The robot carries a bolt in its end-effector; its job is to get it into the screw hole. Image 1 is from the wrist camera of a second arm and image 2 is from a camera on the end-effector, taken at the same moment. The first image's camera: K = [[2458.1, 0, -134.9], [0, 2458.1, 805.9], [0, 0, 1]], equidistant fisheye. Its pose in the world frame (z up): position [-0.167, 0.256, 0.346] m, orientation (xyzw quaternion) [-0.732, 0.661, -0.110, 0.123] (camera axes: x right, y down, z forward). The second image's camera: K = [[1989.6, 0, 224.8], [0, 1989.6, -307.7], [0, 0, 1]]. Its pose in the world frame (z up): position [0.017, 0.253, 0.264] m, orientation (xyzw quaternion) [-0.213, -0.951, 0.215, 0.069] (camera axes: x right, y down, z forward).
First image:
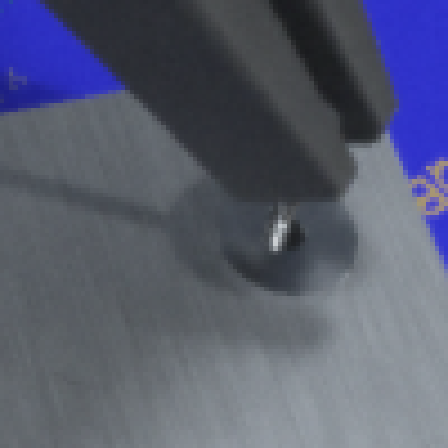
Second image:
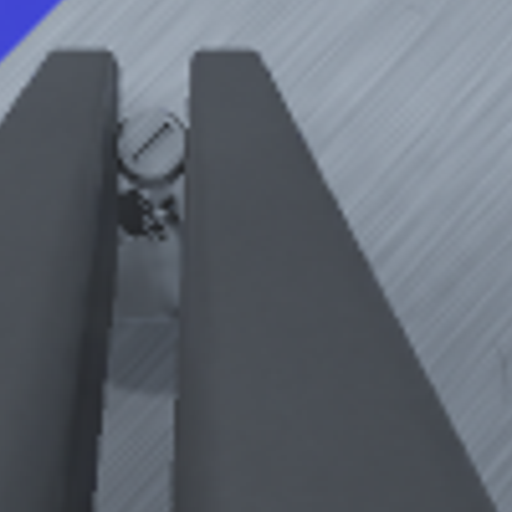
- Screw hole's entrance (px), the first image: [287, 233]
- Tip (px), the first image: [273, 239]
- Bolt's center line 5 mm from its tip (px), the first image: [281, 217]
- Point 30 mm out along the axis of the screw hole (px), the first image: [325, 96]
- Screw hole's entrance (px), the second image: [140, 211]
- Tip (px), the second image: [161, 224]
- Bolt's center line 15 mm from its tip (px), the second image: [156, 181]
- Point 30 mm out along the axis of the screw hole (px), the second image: [141, 129]
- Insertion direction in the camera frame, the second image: [-0.04, 0.44, 0.90]
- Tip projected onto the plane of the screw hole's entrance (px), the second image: [161, 224]
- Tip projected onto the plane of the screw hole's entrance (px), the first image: [273, 240]
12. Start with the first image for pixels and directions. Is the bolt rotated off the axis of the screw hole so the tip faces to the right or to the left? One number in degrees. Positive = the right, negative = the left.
-2
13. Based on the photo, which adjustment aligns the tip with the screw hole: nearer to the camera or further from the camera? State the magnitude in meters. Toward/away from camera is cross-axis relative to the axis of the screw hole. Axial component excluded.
0.0015 m further
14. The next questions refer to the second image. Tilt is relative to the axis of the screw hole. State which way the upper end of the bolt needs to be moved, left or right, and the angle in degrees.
Right, 2 degrees
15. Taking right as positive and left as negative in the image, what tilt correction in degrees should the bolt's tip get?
-2°
